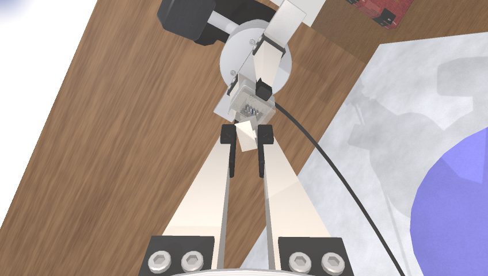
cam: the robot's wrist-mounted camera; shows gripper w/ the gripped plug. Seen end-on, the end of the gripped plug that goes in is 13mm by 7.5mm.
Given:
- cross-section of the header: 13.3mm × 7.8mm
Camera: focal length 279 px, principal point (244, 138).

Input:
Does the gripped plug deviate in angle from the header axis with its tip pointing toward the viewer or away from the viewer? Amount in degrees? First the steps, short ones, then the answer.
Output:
Tip at (252, 127)
20 mm back along its center line: (246, 134)
If it were straight, that would be at (250, 146)
The difference has a component of 10.2 px toward the viewer
At about 1.65 px/mm, that's 10.2 / 1.65 = 6.2 mm
Its back end leans asin(6.2 / 20) = 18° that way, so its tip points away from the viewer
=> away, 18°

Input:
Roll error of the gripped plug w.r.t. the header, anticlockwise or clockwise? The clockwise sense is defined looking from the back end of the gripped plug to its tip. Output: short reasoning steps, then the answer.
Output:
Across its tip, its midline runs from (249, 116) to (255, 138)
Matched to the header, that would run from (242, 121) to (261, 134)
So it's rolled about 40° clockwise
=> clockwise

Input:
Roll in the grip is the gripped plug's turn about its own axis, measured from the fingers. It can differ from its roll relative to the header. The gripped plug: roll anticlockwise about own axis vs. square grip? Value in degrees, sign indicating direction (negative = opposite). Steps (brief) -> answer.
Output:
Across its tip, its midline runs from (249, 116) to (255, 138)
Square in the fingers, that would run from (252, 116) to (252, 138)
So it's rolled about 16° anticlockwise
=> 16

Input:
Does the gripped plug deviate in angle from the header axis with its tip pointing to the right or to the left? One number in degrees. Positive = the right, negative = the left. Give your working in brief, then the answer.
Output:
Tip at (252, 127)
20 mm back along its center line: (246, 134)
If it were straight, that would be at (250, 146)
The difference has a component of 4.7 px to the left
At about 1.96 px/mm, that's 4.7 / 1.96 = 2.4 mm
Its back end leans asin(2.4 / 20) = 7° that way, so its tip points to the right
=> 7
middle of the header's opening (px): (251, 113)
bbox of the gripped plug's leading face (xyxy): [242, 115, 261, 139]
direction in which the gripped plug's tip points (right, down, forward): [0.16, -0.22, 0.96]
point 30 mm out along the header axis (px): (249, 137)
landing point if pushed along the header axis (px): (253, 111)
